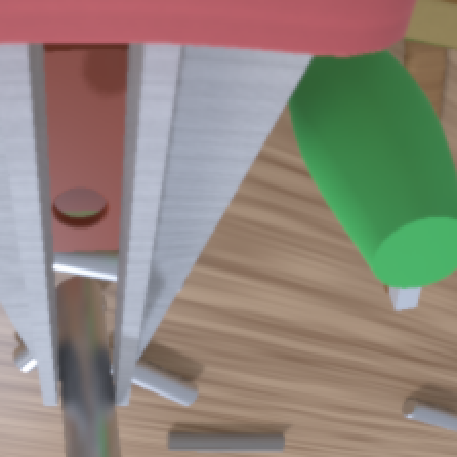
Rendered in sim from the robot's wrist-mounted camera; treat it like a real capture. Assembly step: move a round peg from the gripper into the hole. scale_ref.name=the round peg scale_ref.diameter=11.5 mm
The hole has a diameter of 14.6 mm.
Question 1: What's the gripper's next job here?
Swing the round peg's tail end 4 degrees to the left, pivoting on its tip. Then slide it straight in.
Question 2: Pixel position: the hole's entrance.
(80, 208)
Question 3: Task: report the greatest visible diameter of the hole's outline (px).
54 px
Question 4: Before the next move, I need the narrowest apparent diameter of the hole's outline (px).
38 px
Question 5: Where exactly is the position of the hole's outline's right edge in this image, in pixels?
(107, 208)
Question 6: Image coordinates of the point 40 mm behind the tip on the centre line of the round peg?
(91, 438)
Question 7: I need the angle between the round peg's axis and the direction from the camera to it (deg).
51 degrees
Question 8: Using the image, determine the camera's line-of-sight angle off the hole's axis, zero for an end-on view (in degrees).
44 degrees
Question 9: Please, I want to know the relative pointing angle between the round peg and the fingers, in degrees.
90 degrees
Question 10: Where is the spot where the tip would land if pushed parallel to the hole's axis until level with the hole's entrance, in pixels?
(76, 207)
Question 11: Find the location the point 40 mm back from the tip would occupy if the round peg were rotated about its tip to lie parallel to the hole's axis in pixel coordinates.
(79, 438)
